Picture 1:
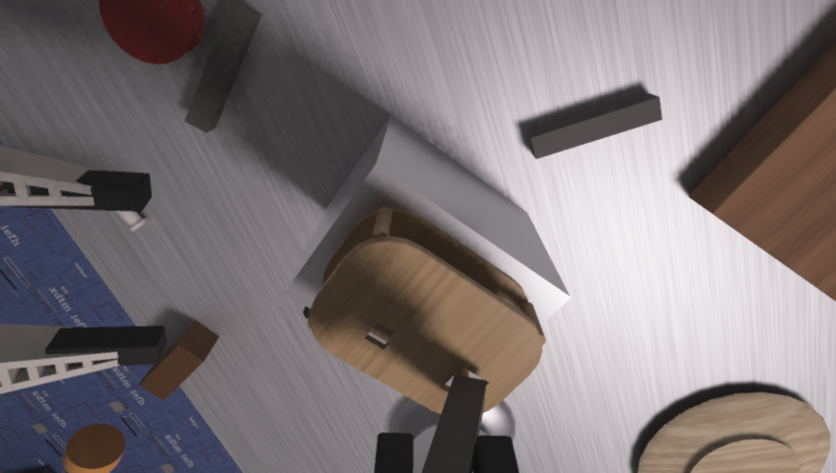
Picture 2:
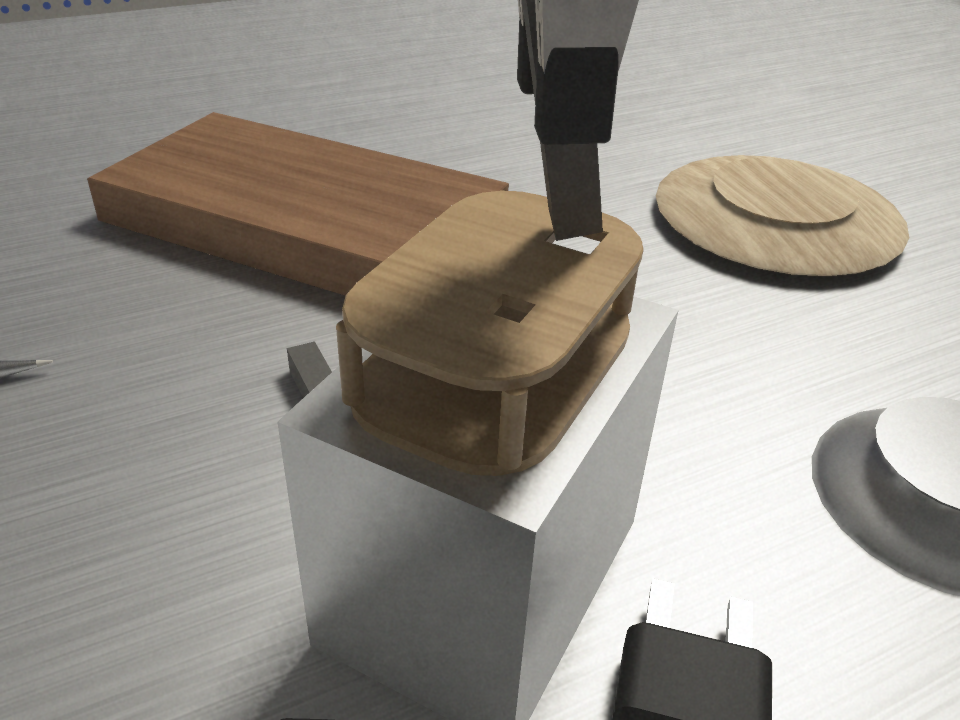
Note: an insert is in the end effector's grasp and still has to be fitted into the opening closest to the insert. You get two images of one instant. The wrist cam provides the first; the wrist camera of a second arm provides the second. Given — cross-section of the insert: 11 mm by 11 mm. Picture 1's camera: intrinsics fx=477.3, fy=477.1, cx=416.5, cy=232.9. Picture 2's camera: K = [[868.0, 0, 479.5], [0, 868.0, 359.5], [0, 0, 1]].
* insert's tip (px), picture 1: [468, 392]
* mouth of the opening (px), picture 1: [465, 385]
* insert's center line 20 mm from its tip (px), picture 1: [460, 427]
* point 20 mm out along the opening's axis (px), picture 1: [470, 431]
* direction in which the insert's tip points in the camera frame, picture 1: [0.23, -0.20, 0.95]
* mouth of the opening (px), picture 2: [576, 236]
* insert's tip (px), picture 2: [575, 220]
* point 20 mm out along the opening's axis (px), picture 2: [586, 158]
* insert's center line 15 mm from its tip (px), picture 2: [570, 171]
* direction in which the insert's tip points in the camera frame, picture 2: [0.16, 0.60, 0.78]
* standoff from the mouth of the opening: 3.8 mm
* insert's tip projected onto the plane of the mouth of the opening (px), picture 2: [573, 234]
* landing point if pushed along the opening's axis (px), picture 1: [468, 384]
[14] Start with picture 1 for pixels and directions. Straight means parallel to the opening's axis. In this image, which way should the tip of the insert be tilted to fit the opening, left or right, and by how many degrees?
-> Left, 11 degrees
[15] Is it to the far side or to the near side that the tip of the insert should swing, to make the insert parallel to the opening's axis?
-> near side
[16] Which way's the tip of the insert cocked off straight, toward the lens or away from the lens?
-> Away
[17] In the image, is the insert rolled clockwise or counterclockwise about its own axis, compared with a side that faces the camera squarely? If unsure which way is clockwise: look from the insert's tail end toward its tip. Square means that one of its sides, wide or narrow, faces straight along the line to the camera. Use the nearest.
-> counterclockwise
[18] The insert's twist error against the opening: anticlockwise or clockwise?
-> The twist error is anticlockwise.
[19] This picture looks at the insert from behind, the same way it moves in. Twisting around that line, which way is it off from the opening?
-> Counterclockwise.
